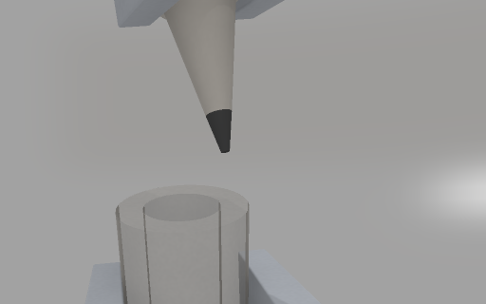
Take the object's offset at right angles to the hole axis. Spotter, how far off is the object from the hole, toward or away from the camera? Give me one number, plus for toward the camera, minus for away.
+13.2 mm
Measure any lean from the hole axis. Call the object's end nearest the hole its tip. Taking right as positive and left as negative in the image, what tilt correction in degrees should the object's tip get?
-8°
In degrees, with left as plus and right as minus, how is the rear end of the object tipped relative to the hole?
+8°
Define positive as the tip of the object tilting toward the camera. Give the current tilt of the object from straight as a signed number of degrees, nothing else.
29
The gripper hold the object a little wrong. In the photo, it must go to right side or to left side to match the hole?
Left side
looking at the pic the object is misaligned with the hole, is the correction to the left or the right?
to the left
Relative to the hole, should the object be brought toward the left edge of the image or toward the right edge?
It should be brought toward the left edge.
